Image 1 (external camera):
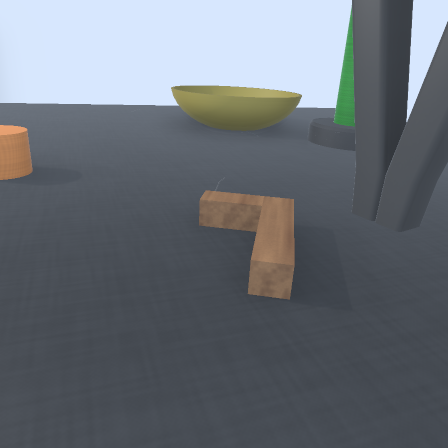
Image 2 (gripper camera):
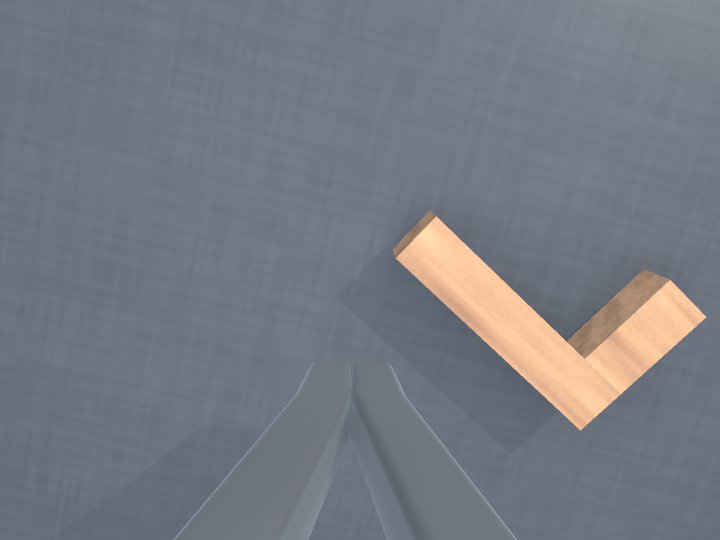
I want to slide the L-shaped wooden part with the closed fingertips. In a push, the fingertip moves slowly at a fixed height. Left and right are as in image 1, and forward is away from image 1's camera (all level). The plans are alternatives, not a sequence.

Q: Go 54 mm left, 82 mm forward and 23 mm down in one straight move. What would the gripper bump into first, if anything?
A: The L-shaped wooden part

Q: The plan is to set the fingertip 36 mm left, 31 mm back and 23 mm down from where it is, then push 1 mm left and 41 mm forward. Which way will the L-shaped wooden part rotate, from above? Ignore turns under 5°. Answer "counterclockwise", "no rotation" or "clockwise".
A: no rotation

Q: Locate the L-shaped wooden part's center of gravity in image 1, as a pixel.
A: (260, 229)

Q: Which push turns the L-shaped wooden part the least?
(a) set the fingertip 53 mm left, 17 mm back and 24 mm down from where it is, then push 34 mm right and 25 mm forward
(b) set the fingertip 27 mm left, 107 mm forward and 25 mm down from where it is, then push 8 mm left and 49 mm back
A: (b)

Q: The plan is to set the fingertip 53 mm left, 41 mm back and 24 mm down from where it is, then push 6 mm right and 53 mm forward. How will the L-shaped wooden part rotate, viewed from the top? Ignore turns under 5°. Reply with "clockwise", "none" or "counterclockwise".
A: none

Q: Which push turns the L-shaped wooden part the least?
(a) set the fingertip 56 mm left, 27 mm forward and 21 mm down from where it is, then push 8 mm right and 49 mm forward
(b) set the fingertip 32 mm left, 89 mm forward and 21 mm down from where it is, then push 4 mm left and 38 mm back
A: (b)
